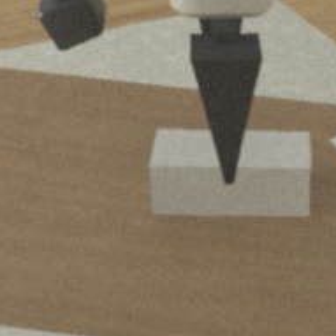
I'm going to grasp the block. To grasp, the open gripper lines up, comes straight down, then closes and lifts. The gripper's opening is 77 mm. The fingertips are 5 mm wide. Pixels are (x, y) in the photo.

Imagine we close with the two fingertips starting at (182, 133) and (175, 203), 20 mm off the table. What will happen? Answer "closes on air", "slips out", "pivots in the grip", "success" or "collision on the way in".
success
